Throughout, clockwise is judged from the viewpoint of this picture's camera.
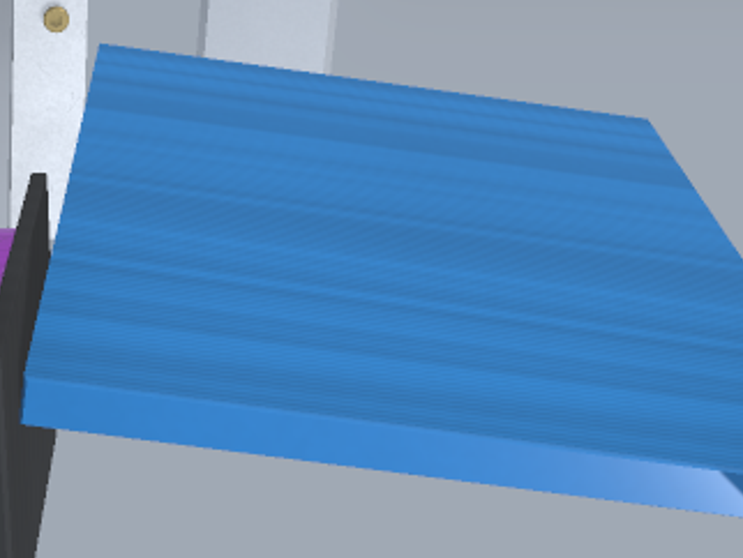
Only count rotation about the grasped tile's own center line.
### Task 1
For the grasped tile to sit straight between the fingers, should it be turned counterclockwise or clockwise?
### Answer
Counterclockwise
